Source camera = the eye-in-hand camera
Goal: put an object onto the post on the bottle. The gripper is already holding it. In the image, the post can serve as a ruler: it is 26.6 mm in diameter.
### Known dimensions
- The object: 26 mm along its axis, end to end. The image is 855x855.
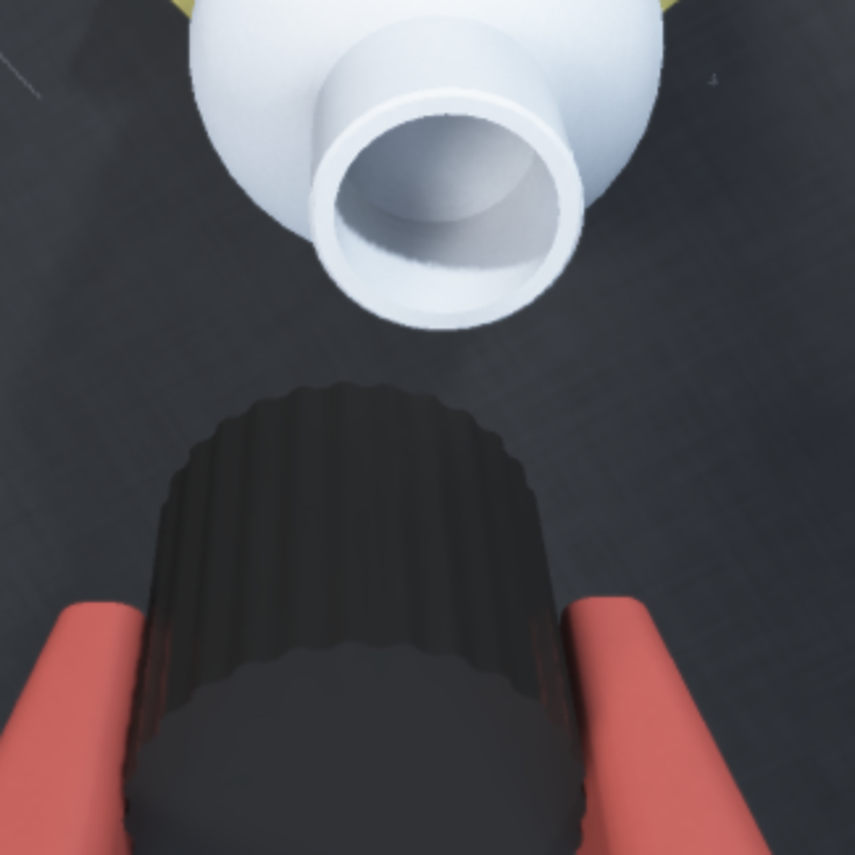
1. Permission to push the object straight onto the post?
Not yet. Swing the object's tail end 3.0 degrees nearer to the camera, pivoting on its leading end. Move the object 10.6 mm to the right and 17.8 mm nearer to the camera. Then guide it straight on.

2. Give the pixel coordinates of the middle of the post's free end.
(446, 215)

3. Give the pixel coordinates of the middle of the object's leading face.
(349, 535)

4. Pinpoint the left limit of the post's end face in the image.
(314, 223)

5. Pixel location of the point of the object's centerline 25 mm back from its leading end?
(356, 799)

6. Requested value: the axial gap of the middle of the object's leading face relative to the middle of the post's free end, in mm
22.2 mm

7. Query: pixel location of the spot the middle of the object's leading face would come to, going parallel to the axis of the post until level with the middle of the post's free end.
(348, 377)

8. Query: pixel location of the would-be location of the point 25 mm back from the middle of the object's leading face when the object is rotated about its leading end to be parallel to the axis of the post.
(351, 786)
